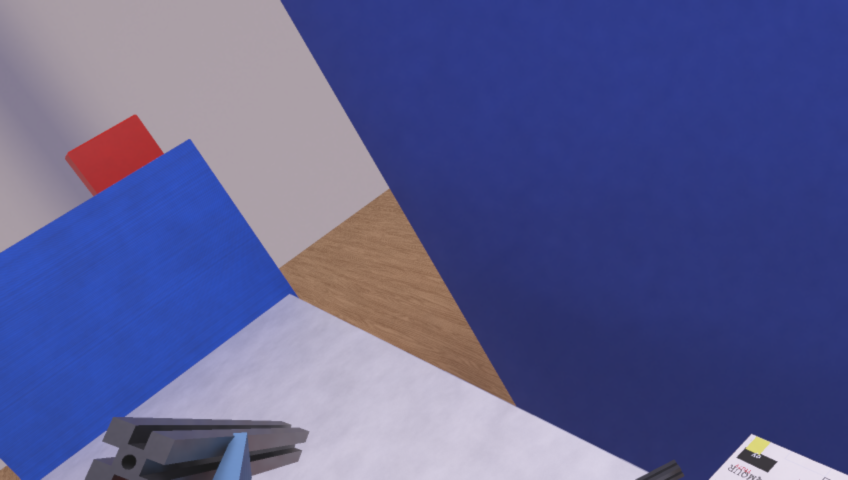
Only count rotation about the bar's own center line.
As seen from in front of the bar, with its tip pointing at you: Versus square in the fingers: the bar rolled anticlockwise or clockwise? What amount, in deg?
20° anticlockwise

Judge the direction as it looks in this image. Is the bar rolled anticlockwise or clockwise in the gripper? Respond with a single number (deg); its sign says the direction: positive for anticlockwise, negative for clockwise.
-20
